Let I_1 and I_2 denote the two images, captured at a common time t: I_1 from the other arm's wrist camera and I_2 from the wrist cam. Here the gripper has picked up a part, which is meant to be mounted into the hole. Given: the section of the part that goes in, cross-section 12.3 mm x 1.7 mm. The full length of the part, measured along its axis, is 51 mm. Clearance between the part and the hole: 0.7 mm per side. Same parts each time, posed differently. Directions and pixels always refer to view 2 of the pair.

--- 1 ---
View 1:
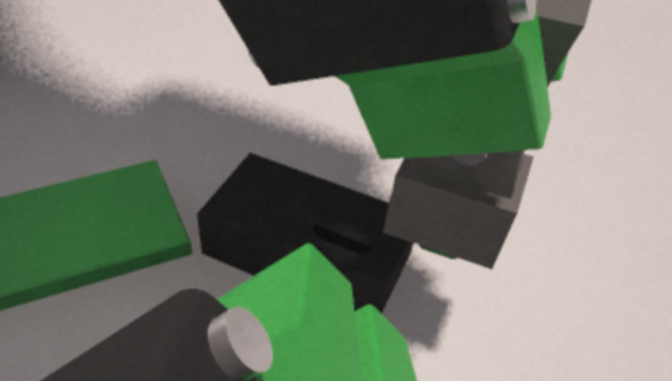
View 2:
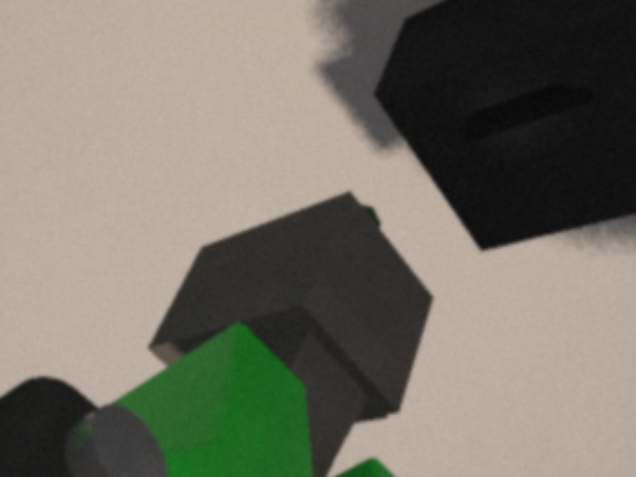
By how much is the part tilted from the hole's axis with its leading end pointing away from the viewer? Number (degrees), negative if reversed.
+1
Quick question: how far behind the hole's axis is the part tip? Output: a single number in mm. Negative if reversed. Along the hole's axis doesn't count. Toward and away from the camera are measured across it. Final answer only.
+14
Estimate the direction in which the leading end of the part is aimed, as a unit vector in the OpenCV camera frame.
[0.35, -0.74, 0.57]
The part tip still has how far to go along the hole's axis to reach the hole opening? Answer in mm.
7 mm

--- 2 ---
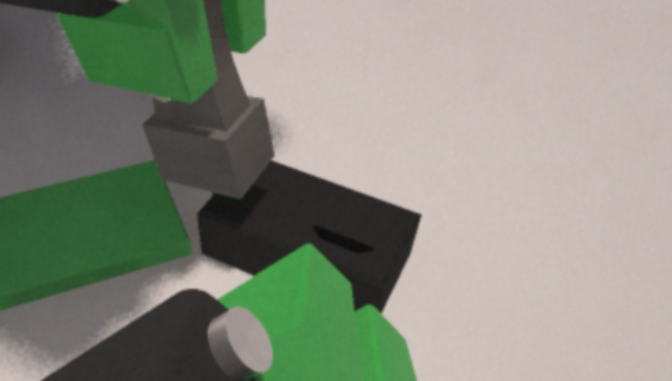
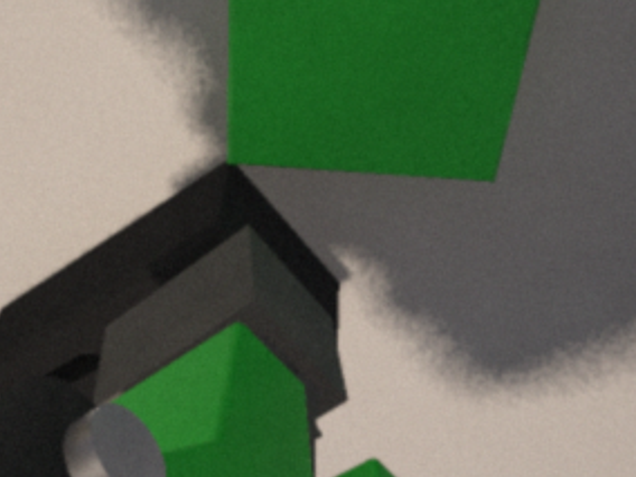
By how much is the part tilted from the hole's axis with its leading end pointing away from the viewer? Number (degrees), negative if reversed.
+9
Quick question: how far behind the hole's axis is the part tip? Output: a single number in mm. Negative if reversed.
-23
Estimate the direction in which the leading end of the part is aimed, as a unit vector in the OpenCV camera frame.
[-0.02, -0.56, 0.83]
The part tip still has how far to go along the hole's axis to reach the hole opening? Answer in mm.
1 mm

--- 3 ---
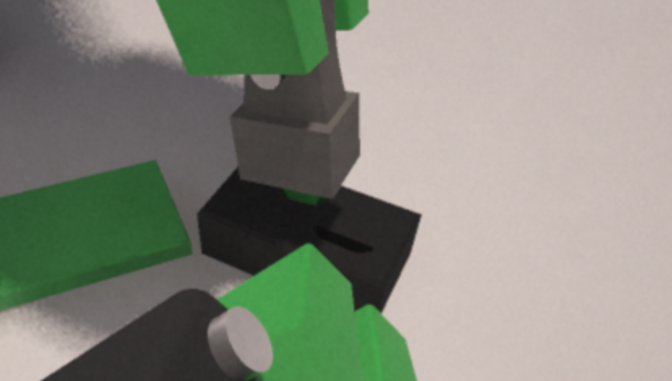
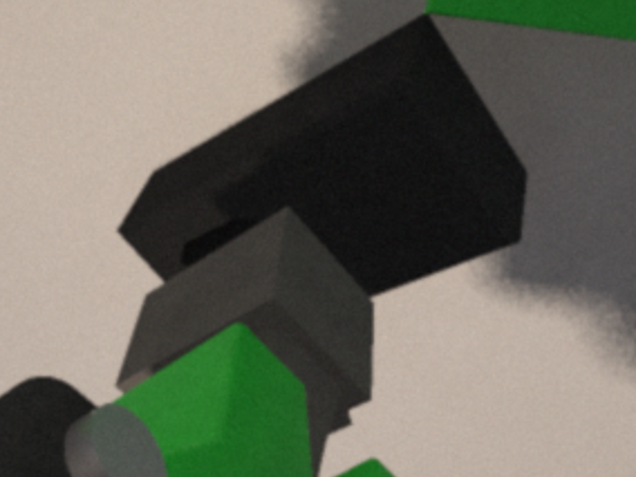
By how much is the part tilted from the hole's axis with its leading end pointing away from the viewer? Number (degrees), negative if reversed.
+6
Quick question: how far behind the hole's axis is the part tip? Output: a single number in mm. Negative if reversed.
-8
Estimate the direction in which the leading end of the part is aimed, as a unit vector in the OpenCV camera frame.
[0.14, -0.65, 0.74]
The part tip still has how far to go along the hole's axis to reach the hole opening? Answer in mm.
7 mm

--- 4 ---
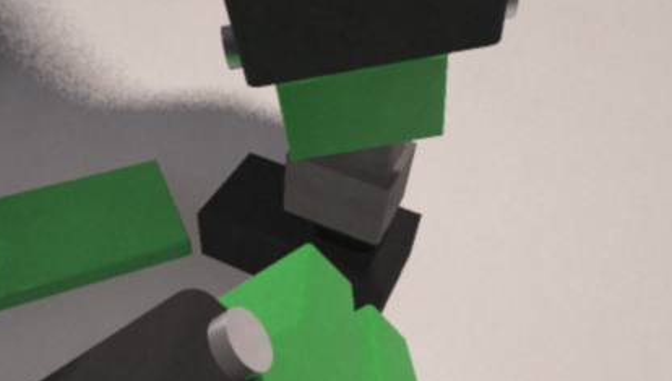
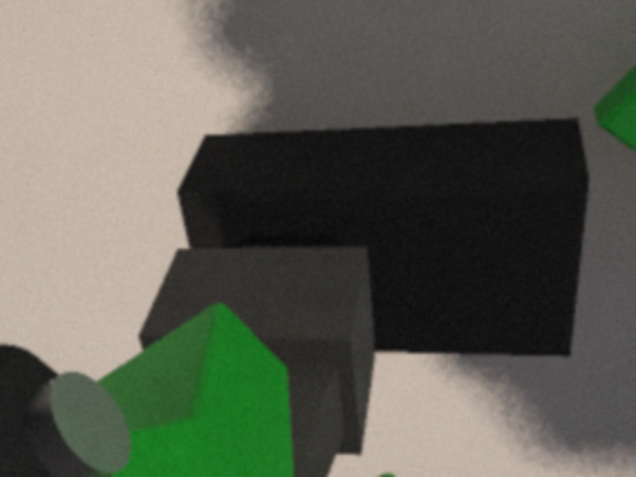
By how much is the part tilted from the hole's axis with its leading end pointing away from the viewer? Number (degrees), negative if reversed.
0
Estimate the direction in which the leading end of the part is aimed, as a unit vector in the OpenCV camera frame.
[0.22, -0.64, 0.74]
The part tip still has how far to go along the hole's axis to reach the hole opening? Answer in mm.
2 mm

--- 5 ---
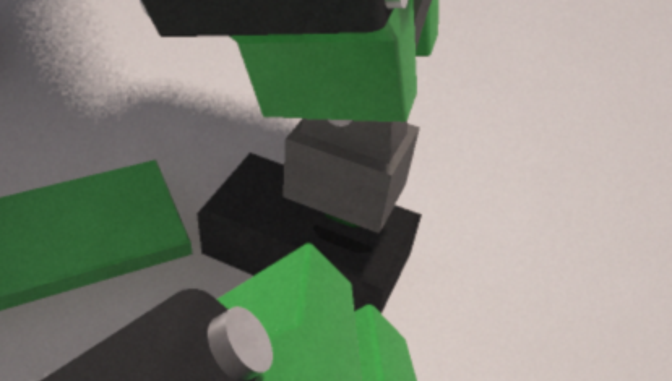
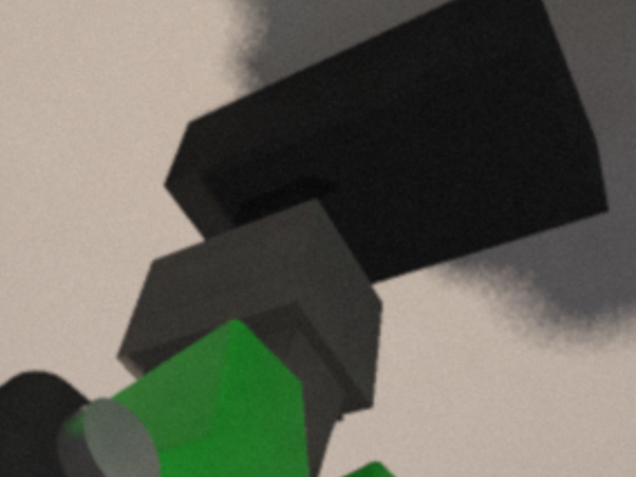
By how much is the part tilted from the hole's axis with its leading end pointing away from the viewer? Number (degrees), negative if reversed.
0
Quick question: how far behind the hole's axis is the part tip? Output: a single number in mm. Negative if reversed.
0
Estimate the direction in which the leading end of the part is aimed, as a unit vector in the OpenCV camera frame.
[0.19, -0.71, 0.68]
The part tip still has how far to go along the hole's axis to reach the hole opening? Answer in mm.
6 mm

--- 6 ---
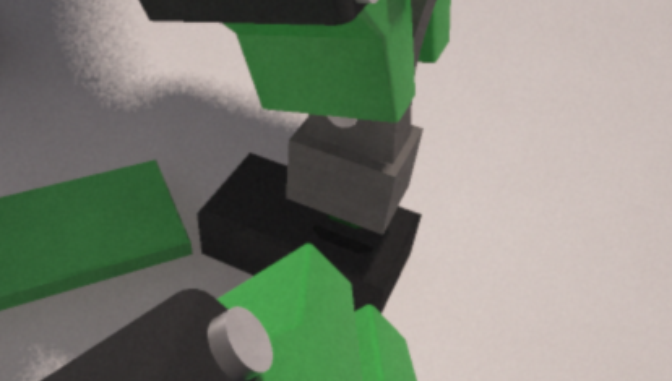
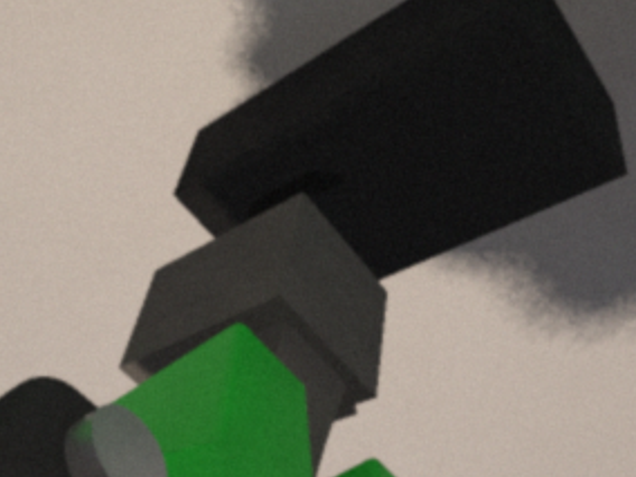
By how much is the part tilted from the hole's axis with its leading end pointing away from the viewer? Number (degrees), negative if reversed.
0
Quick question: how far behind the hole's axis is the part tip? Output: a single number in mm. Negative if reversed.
0
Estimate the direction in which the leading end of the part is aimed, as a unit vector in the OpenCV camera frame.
[0.20, -0.71, 0.68]
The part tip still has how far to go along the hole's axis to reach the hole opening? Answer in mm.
6 mm
